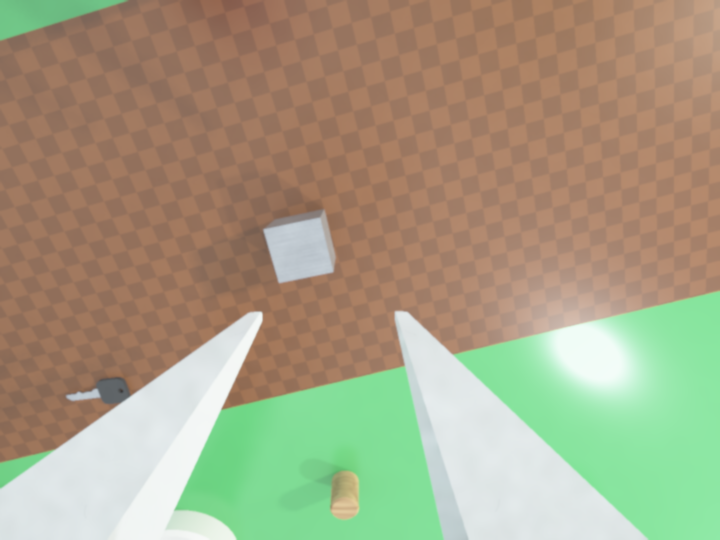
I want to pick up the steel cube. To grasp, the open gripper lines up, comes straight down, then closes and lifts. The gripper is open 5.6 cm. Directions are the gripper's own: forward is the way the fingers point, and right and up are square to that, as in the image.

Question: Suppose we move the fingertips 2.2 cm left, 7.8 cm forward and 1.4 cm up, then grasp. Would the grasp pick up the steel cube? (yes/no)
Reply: yes

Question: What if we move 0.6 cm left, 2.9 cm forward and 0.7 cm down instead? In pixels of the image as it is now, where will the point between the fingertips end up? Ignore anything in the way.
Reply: [320, 303]

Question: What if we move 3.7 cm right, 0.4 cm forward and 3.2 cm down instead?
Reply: [411, 374]

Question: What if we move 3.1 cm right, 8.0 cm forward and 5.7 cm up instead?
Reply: [388, 167]

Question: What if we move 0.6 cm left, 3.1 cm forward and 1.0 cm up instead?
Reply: [320, 271]

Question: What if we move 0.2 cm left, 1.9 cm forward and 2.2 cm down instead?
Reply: [328, 340]

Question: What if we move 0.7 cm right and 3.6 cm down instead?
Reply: [345, 389]

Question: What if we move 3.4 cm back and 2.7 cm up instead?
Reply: [320, 281]
